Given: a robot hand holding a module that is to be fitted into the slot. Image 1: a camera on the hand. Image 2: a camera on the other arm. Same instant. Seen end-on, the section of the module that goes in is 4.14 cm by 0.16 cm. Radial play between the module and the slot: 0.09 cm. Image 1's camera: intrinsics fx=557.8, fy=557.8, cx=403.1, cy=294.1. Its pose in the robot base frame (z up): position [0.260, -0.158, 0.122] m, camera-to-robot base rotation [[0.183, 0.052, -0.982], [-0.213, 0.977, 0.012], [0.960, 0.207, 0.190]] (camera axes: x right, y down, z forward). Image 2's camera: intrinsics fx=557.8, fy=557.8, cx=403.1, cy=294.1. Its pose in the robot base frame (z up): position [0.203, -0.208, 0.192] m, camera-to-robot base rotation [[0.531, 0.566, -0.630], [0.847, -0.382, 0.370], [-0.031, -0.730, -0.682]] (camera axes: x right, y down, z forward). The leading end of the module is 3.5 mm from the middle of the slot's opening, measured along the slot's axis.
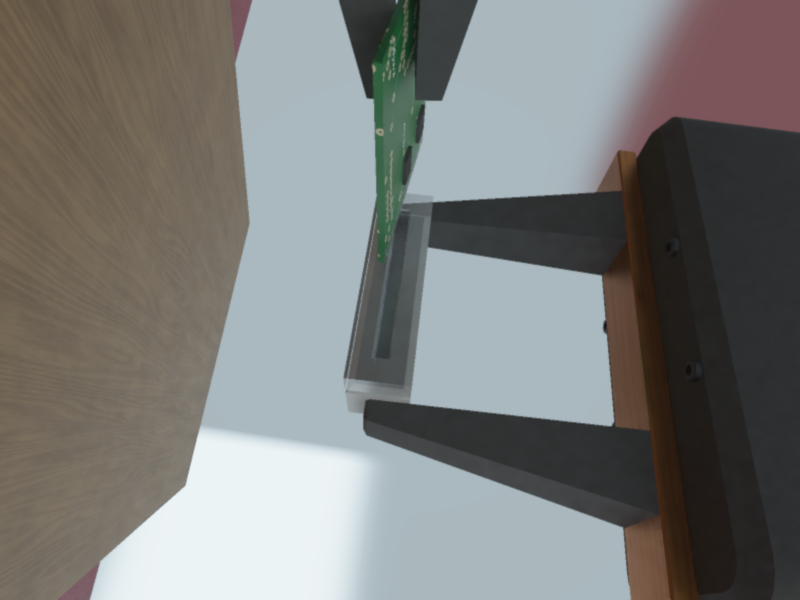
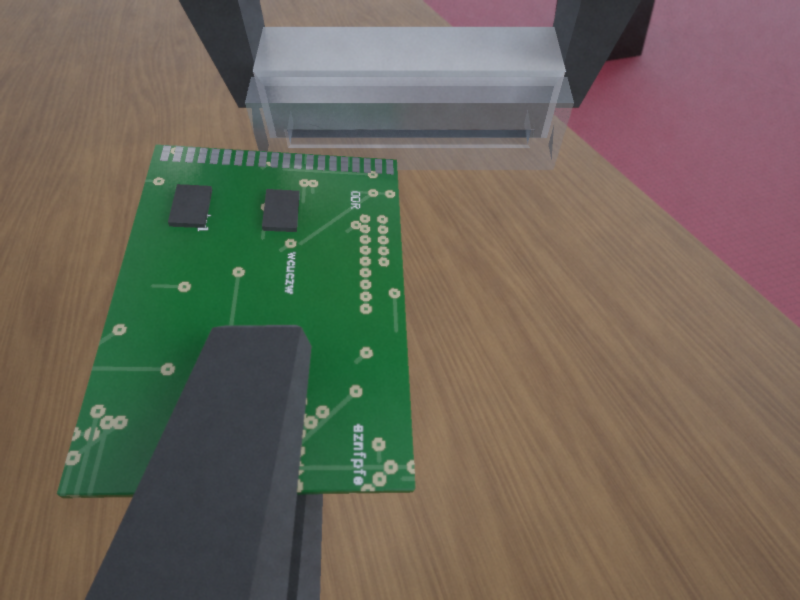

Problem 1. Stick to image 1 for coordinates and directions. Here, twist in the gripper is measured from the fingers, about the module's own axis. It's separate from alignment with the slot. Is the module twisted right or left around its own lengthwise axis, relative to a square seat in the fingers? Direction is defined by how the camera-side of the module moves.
left
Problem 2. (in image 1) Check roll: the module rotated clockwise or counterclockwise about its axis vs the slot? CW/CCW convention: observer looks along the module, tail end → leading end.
clockwise
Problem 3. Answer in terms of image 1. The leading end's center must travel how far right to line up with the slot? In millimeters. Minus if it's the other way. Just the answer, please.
-1.4
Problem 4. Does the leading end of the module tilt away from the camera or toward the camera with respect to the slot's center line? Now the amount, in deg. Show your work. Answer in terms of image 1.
If it were straight, the module would be seen about 41° from end-on
It's seen about 38° from end-on
Its tail end leans 41 - 38 = 3° toward the camera, so its leading end points away from the camera
Final answer: away, 3 degrees
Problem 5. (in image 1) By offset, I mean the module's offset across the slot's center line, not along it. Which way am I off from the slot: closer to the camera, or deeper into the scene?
Deeper into the scene.
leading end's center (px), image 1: [401, 197]
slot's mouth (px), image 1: [393, 277]
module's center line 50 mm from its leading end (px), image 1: [407, 24]
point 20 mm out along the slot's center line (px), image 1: [394, 227]
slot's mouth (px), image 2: [409, 138]
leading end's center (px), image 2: [280, 154]
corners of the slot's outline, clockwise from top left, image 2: [286, 131], [531, 131], [528, 146], [290, 146]
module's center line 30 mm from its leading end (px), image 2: [264, 297]
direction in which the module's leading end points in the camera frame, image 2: [-0.05, -0.84, 0.54]
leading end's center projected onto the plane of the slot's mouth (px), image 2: [282, 141]
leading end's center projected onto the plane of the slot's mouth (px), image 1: [401, 206]
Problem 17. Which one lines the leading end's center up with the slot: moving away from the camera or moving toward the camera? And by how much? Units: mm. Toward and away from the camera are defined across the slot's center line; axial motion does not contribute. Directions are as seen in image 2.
toward, 4.0 mm
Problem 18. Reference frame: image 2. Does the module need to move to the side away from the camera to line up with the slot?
No
